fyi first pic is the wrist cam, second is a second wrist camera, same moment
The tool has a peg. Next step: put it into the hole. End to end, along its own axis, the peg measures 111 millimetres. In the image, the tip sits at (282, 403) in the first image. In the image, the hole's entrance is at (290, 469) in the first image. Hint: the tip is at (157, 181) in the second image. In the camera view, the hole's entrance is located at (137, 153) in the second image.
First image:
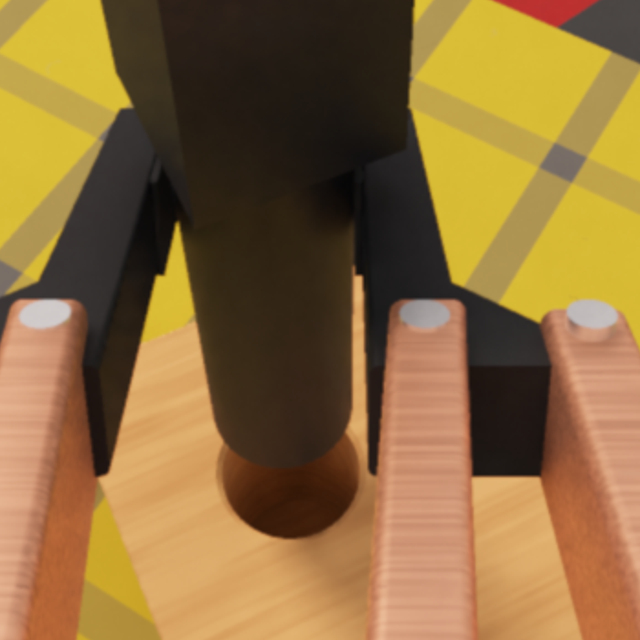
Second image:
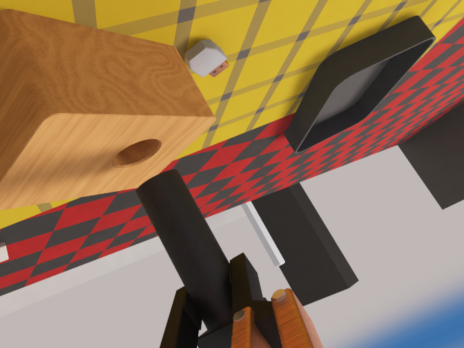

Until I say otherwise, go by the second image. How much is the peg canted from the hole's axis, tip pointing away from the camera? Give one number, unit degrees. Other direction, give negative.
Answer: -3
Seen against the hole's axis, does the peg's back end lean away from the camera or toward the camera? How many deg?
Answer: Away, 3°
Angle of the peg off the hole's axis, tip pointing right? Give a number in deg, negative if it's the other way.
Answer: -1
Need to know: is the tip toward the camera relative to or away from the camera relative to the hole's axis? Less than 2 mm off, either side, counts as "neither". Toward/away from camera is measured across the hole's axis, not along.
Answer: Away
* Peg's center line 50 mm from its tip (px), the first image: (266, 216)
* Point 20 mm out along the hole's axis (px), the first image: (286, 419)
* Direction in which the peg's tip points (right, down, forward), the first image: [0.01, 0.62, 0.79]
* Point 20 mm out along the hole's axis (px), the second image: (155, 190)
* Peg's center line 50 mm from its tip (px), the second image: (208, 276)
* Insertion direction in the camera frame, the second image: [-0.47, -0.85, 0.24]
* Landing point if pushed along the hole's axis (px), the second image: (143, 154)
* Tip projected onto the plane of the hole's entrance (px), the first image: (285, 441)
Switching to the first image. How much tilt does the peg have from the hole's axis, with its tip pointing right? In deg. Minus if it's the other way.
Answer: 0
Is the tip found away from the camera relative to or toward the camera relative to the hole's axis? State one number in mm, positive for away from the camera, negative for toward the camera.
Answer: 5
